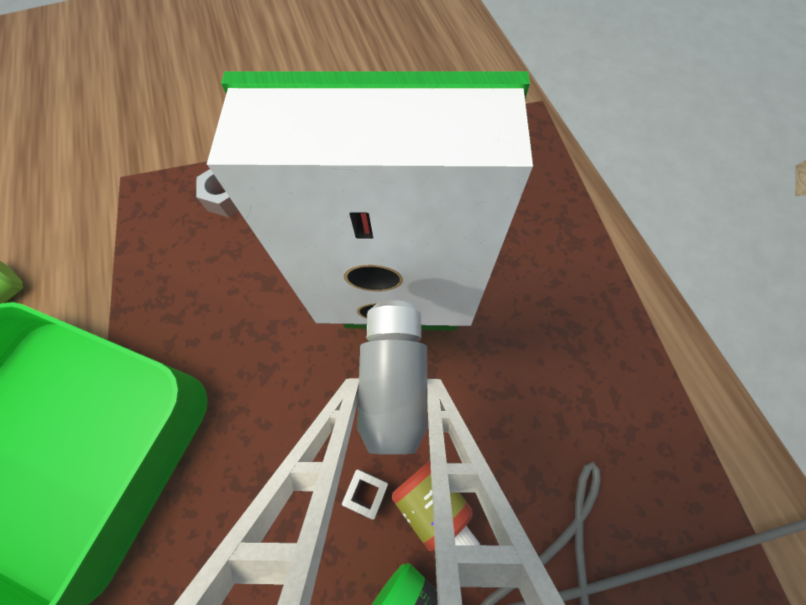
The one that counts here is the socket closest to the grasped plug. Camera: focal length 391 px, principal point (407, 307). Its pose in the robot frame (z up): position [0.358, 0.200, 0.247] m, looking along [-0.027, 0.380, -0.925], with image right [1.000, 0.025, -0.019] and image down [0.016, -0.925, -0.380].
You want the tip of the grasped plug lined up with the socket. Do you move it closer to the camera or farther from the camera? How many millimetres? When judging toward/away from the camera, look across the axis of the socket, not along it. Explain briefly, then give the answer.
Tip at (394, 305), socket at (373, 278)
Gap along the axis ≈ 11.0 mm
Pushed straight in, it lands at (395, 276)
Its miss has a component of 3.4 px closer to the camera
Scale that way ≈ 1.27 px/mm
Offset = 3.4 / 1.27 = 2.7 mm
=> farther, 2.7 mm
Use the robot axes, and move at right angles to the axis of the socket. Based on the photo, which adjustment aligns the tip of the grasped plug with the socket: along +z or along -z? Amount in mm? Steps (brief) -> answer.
Move right ≈ -7.7 mm, along [1.00, 0.00, -0.10]
Move farther from the camera ≈ 2.7 mm, along [-0.10, 0.00, -1.00]
z: -7.7 × -0.1 + 2.7 × -1.0 = -1.9 mm
=> -z, 1.9 mm
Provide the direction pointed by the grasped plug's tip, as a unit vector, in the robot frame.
[-0.02, 0.99, 0.10]
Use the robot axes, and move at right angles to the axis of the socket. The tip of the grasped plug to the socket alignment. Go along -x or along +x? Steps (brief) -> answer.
Move right ≈ -7.7 mm, along [1.00, 0.00, -0.10]
Move farther from the camera ≈ 2.7 mm, along [-0.10, 0.00, -1.00]
x: -7.7 × 1.0 + 2.7 × -0.1 = -8.0 mm
=> -x
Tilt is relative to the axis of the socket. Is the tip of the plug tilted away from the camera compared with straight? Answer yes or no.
no
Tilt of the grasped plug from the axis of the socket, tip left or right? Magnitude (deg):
left, 2 deg
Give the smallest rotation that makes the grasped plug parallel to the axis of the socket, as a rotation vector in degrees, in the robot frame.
[-6, 0, -1]
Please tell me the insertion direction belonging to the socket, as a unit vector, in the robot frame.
[0.00, 1.00, 0.00]
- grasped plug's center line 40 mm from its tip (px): (392, 430)
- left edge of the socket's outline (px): (347, 277)
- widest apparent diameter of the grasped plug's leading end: 37 px
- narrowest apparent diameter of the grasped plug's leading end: 11 px
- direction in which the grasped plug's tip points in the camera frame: [0.01, -0.96, 0.29]
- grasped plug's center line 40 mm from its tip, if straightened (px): (389, 429)
